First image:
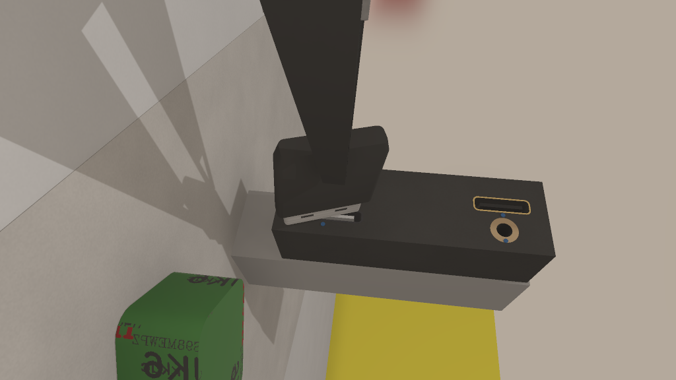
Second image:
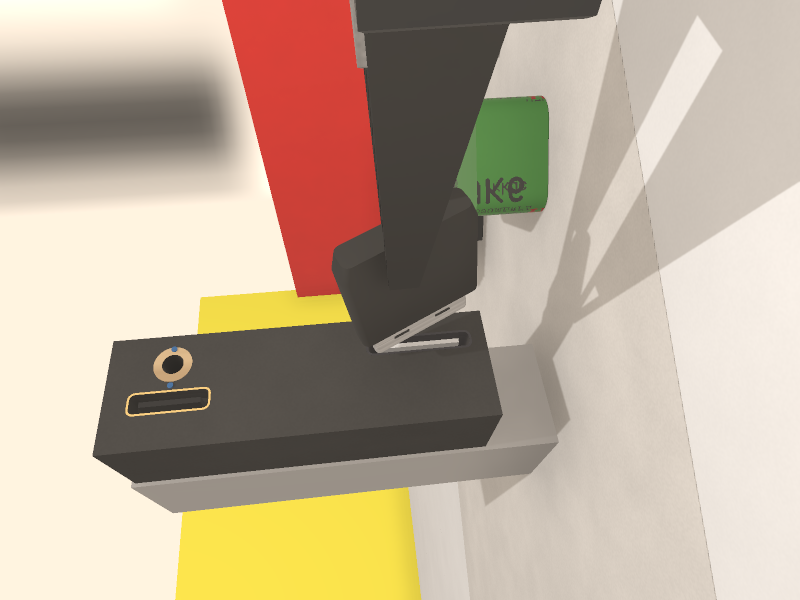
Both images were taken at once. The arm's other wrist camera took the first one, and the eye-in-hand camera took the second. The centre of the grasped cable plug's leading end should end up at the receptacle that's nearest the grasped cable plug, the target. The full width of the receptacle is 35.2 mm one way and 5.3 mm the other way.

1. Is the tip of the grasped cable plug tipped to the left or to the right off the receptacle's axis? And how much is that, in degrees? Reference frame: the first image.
Left, 7.9°

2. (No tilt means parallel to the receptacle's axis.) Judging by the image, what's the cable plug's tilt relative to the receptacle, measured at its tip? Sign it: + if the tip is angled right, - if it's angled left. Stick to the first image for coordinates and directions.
-7.9°

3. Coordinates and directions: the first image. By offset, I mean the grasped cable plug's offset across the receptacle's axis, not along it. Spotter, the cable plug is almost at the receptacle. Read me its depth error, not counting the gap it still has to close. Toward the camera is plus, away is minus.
+3 mm

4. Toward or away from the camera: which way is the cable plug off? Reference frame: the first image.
Toward the camera

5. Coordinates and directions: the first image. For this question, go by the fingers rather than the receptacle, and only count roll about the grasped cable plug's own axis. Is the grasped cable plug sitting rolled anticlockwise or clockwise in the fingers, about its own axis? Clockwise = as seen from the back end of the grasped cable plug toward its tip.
Anticlockwise

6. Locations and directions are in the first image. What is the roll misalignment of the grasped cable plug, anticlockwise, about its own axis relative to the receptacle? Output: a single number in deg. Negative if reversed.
22.3

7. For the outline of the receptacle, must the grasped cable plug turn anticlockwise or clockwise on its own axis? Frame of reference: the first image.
Clockwise
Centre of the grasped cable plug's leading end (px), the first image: [321, 213]
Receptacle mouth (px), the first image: [324, 214]
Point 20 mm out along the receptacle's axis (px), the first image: [321, 191]
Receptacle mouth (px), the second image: [419, 342]
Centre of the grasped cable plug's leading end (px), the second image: [419, 324]
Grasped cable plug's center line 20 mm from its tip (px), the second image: [414, 293]
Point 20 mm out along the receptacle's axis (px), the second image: [422, 313]
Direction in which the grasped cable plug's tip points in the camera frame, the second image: [0.11, 0.51, 0.85]
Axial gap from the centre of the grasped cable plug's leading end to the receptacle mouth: 7 mm
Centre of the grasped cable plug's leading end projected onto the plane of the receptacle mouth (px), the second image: [418, 333]
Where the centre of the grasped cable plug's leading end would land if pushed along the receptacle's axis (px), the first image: [322, 220]
